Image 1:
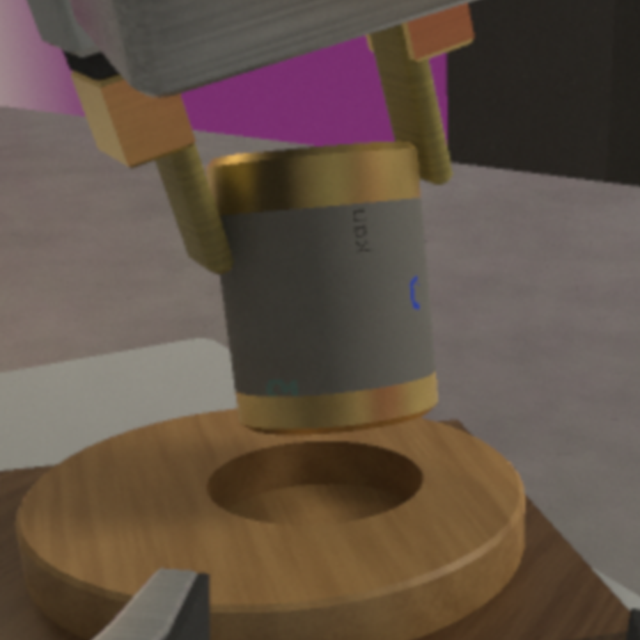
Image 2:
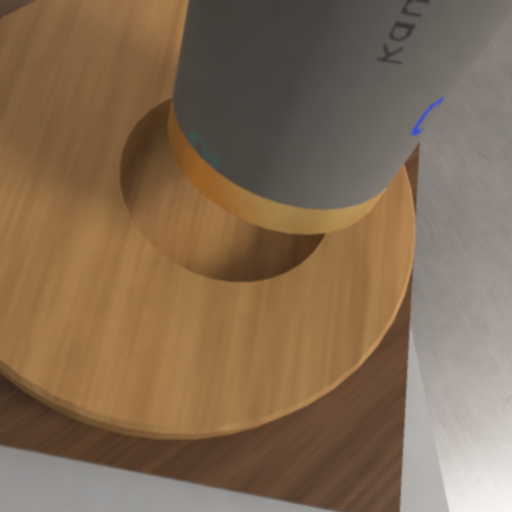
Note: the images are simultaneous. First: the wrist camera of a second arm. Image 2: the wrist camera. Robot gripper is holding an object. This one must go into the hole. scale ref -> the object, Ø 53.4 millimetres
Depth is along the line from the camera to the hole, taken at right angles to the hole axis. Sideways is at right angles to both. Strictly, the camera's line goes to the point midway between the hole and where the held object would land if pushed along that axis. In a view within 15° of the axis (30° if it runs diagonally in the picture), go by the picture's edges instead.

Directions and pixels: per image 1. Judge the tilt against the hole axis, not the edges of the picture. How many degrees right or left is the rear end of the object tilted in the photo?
3° left.

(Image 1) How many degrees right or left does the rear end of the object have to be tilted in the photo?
3° right.

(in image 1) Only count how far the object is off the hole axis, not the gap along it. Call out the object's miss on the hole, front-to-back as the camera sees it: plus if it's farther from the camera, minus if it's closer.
+1 mm

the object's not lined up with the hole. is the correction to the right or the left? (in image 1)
to the left

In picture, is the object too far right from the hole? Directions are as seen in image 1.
Yes

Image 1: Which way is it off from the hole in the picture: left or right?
Right

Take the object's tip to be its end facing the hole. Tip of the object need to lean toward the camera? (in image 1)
No

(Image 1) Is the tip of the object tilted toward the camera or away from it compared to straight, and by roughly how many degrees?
Toward the camera, 11°

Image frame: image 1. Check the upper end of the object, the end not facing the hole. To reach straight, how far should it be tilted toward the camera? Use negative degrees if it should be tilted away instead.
11°
